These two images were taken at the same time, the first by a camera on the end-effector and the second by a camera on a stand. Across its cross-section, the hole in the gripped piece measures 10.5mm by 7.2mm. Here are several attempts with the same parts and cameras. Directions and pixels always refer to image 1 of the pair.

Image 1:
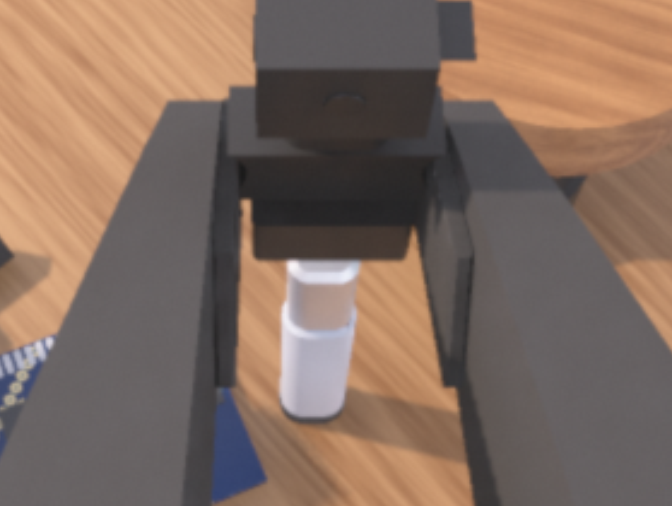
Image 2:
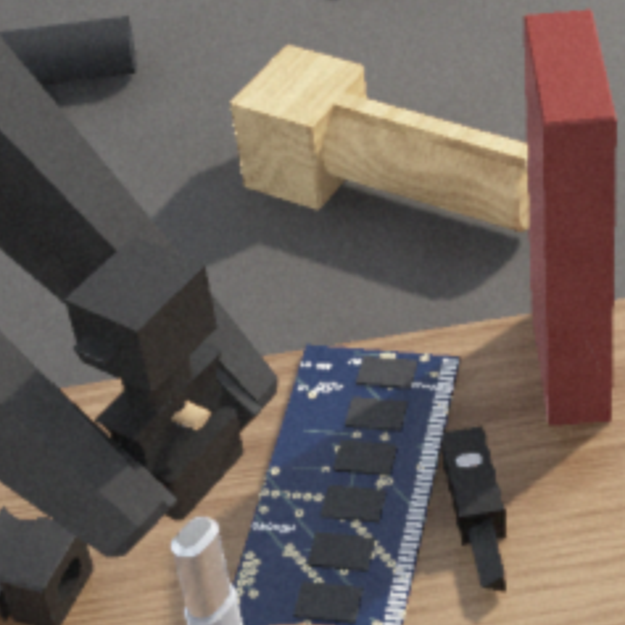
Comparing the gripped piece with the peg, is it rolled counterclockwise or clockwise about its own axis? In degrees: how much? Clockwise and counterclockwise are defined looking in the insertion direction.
0°
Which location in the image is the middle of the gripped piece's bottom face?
(328, 204)
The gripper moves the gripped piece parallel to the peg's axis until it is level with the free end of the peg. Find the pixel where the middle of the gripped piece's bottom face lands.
(324, 258)
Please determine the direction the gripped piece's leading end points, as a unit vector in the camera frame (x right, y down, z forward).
[0.00, 0.43, 0.90]
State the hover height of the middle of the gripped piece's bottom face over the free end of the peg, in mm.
16.7 mm

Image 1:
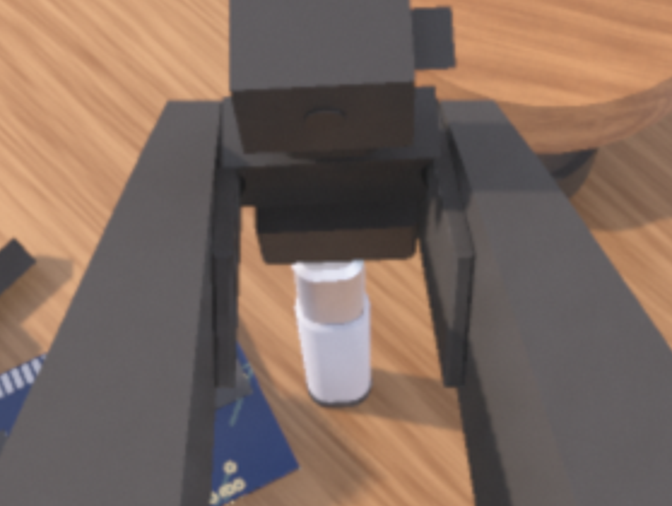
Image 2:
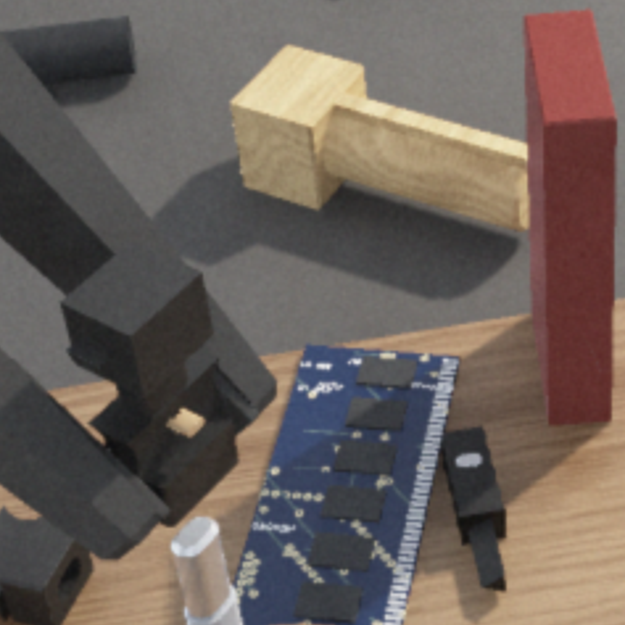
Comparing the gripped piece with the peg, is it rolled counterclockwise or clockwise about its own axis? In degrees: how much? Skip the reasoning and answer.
clockwise, 2°
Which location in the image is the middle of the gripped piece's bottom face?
(336, 204)
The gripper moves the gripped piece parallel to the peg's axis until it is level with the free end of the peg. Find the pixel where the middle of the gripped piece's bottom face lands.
(340, 253)
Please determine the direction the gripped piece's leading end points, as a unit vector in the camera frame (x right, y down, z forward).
[0.08, 0.40, 0.91]
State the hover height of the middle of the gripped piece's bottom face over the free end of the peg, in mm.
16.8 mm
